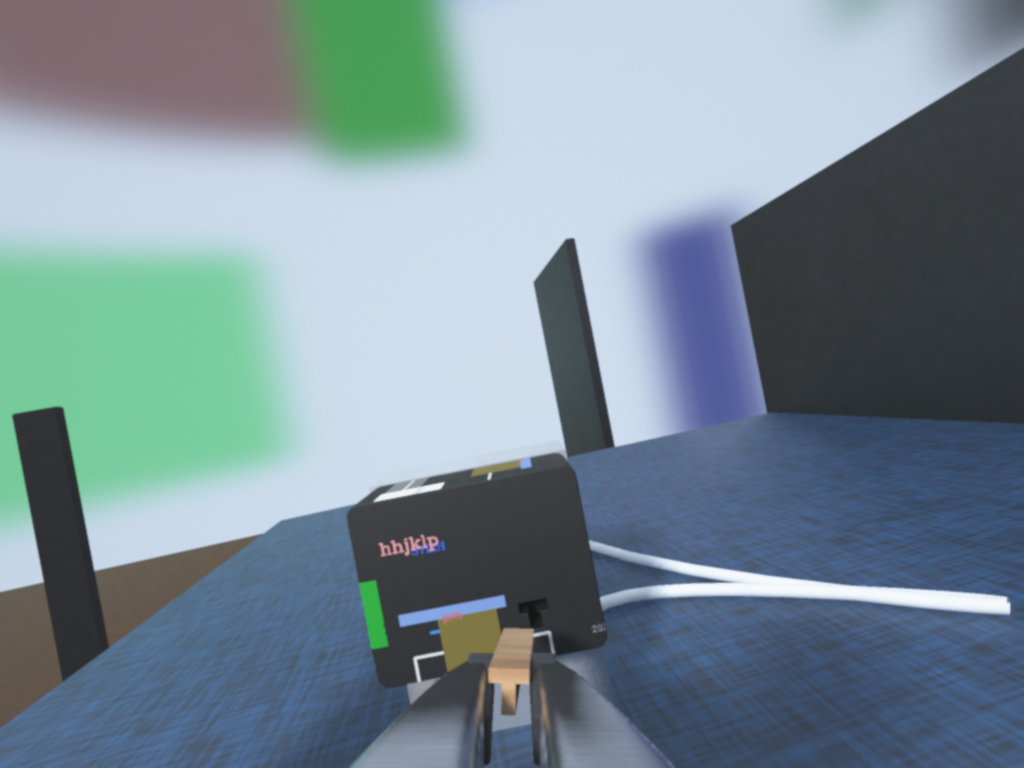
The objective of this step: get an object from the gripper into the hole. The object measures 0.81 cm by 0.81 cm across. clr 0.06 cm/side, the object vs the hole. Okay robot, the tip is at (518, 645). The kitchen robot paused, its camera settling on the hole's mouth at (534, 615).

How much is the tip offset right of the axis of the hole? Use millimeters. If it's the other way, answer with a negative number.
-5.3
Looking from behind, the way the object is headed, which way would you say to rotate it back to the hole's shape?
Counterclockwise.
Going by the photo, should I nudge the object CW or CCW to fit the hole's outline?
Nudge it 11° CCW.
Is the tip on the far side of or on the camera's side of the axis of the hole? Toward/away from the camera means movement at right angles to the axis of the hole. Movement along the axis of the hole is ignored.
Camera's side
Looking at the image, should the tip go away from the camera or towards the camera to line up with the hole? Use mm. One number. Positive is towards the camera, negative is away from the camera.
-3.1
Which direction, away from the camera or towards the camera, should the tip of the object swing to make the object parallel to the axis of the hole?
Towards
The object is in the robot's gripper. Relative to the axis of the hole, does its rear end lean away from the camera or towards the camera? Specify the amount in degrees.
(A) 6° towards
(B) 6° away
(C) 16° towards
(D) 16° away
C
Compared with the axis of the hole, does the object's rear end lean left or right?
Left
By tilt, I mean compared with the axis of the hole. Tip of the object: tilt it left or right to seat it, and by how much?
Left by 3°
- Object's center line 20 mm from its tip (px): (513, 668)
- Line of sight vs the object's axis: 14°
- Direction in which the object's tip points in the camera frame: [0.07, 0.27, 0.96]
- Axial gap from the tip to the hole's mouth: 22.2 mm
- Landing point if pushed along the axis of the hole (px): (517, 606)
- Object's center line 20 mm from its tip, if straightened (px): (519, 694)
